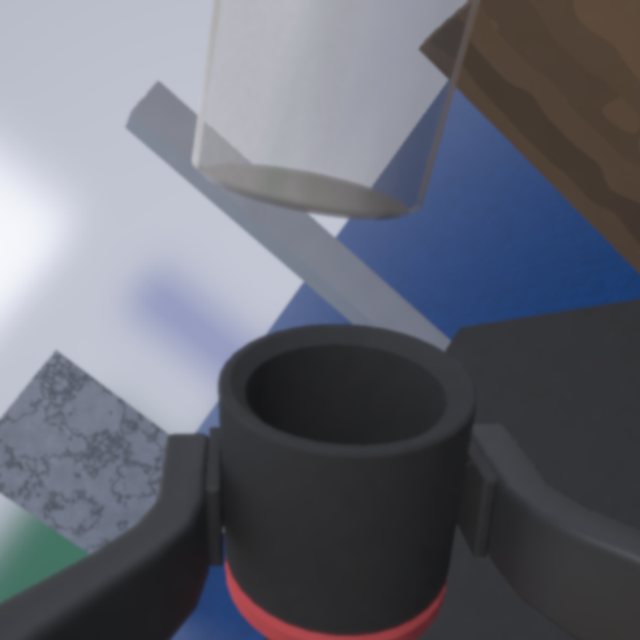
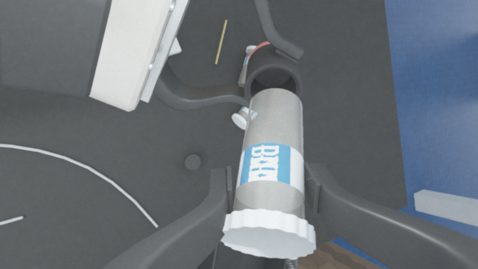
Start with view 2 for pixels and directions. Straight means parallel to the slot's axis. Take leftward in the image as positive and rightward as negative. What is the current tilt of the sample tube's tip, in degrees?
-4°
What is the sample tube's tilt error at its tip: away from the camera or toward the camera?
The tip is off by 10° toward the camera.
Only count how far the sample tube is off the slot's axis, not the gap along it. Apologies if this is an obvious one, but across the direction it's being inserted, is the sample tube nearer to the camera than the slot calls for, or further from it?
nearer
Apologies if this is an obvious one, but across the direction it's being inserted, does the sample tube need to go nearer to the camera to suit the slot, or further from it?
further
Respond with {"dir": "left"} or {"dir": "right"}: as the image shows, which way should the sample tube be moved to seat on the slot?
{"dir": "left"}
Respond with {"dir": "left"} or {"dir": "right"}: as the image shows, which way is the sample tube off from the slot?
{"dir": "right"}
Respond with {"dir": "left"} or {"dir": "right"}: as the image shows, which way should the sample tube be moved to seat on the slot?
{"dir": "left"}
